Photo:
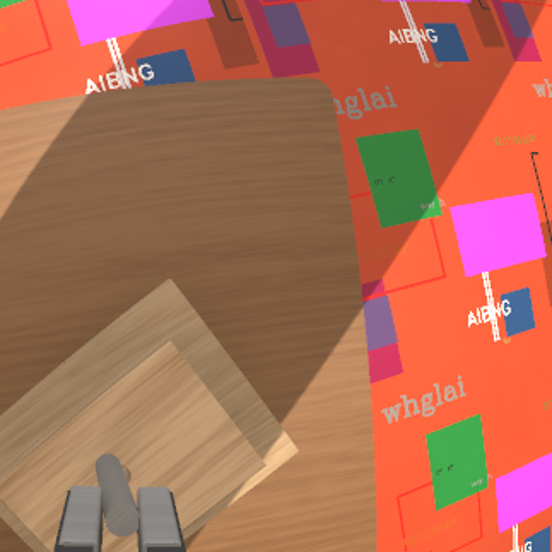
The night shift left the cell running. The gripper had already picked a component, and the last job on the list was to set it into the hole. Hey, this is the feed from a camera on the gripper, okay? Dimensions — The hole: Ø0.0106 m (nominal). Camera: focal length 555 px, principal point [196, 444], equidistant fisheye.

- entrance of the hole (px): [118, 476]
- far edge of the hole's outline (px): [118, 488]
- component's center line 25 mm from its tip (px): [112, 482]
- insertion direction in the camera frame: [-0.16, -0.26, 0.95]
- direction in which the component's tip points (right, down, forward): [-0.22, -0.20, 0.95]
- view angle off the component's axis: 14°
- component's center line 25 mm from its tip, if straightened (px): [108, 486]
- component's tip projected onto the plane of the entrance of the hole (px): [107, 460]
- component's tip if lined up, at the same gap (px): [118, 481]
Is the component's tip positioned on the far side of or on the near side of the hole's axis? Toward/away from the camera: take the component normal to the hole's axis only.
near side
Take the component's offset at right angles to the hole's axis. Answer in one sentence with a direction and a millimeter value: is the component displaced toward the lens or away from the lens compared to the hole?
It is displaced 6.9 mm toward the lens.
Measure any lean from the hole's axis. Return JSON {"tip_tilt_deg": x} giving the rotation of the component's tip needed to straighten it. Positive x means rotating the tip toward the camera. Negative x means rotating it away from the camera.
{"tip_tilt_deg": 3}
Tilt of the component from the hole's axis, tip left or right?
left
